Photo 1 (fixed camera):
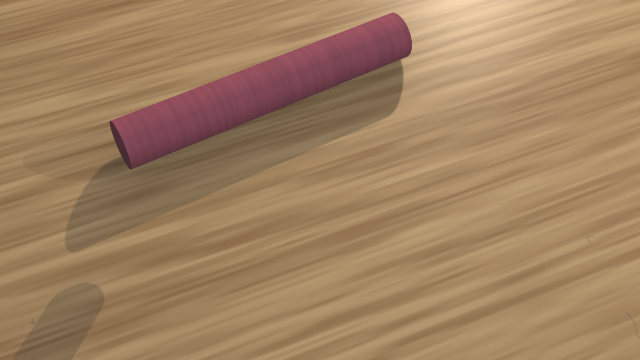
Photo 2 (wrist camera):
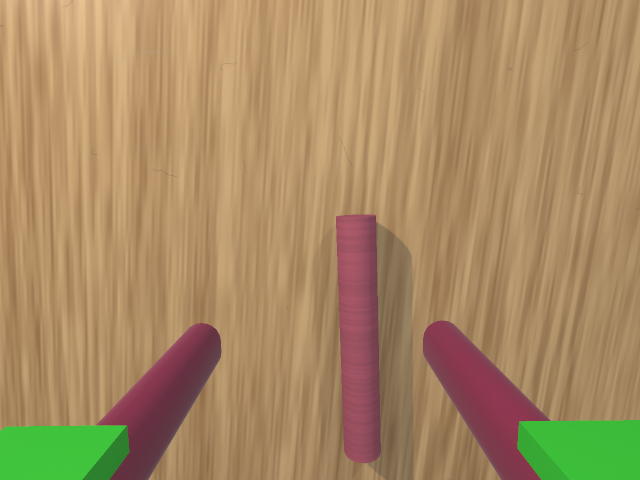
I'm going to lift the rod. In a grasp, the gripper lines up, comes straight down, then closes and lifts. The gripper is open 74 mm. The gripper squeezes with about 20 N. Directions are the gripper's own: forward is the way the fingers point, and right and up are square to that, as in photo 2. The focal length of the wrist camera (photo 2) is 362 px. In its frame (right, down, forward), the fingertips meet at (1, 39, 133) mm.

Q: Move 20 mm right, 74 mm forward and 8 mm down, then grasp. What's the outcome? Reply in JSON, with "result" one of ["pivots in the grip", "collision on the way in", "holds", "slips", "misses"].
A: {"result": "holds"}

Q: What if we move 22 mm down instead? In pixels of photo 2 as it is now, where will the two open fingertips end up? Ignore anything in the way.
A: (224, 402) and (421, 400)

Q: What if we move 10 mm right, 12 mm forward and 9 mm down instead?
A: (255, 354) and (439, 352)

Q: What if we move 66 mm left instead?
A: (42, 347) and (243, 345)

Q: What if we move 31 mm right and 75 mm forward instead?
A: (311, 289) and (440, 288)

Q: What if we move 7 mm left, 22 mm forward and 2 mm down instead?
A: (219, 328) and (392, 326)

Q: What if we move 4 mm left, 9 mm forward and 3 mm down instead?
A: (218, 343) and (407, 341)

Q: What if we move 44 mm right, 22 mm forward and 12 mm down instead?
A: (337, 349) and (509, 347)

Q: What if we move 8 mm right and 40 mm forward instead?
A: (260, 310) and (415, 308)
